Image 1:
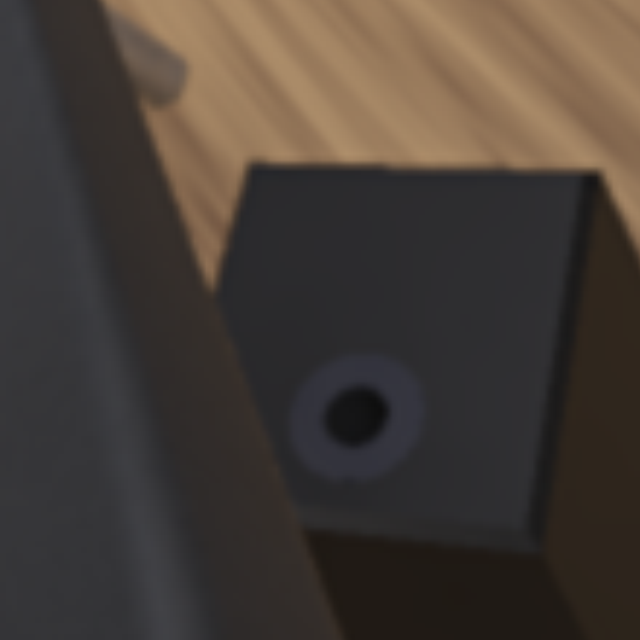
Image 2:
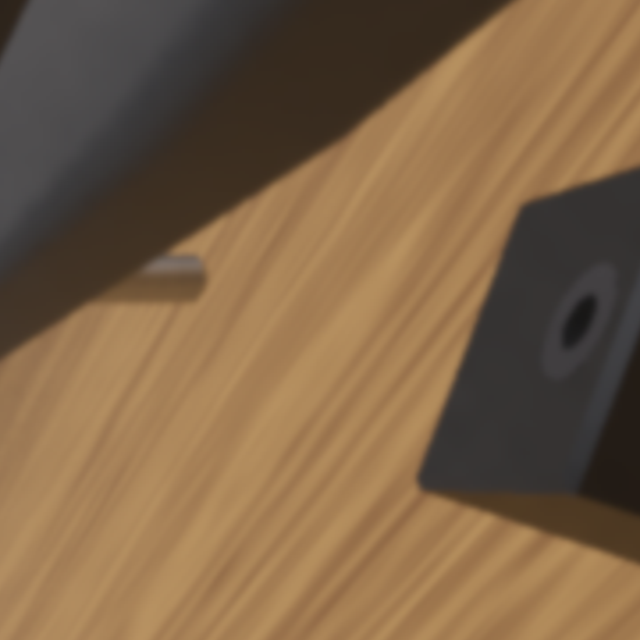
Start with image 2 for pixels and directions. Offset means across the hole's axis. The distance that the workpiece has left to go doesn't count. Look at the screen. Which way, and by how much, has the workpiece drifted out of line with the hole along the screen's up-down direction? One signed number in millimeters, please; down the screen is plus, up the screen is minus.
+6 mm
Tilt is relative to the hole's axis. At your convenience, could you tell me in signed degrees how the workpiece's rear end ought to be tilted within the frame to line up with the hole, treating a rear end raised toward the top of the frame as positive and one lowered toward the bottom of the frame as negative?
+18°
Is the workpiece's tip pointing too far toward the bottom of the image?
No
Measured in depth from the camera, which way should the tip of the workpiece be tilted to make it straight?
Toward the camera
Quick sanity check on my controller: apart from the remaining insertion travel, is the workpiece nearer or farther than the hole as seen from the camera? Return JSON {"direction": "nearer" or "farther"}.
{"direction": "farther"}
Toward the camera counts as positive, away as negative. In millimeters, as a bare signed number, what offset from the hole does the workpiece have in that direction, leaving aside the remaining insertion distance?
-5
